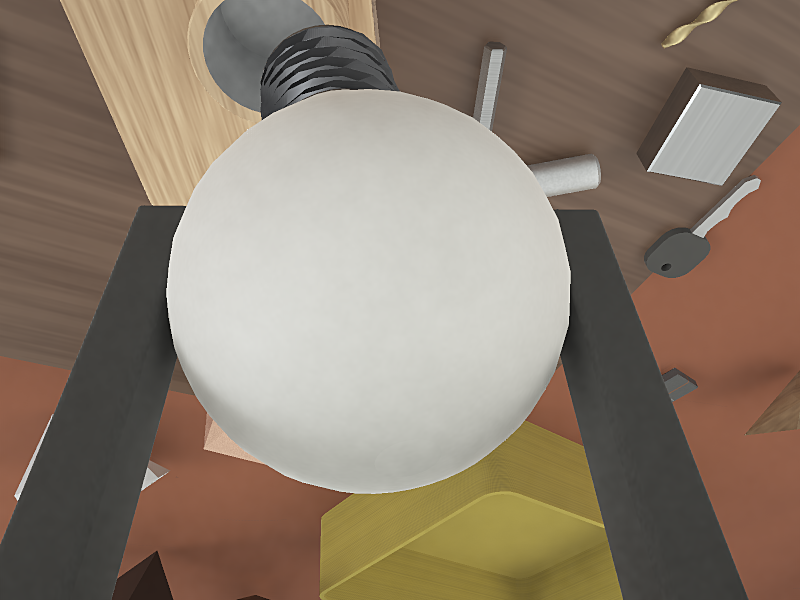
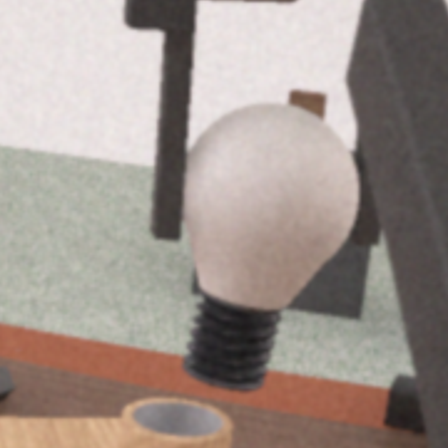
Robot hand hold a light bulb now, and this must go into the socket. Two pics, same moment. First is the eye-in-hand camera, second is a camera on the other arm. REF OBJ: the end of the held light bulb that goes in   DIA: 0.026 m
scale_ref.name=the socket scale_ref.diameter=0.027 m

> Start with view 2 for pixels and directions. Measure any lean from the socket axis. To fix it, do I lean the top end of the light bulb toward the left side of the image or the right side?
Left side

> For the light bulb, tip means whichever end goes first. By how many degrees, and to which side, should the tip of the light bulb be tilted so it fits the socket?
7° to the right

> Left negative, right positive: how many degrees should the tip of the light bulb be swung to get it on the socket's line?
7°

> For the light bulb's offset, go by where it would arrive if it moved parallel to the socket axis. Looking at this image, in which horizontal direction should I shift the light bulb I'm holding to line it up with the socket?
To the left.

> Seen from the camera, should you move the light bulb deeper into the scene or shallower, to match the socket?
Shallower

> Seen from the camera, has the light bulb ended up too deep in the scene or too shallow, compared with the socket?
Too deep

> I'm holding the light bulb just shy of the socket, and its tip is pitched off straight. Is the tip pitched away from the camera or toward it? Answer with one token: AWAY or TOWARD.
TOWARD

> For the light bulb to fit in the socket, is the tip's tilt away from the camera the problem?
No
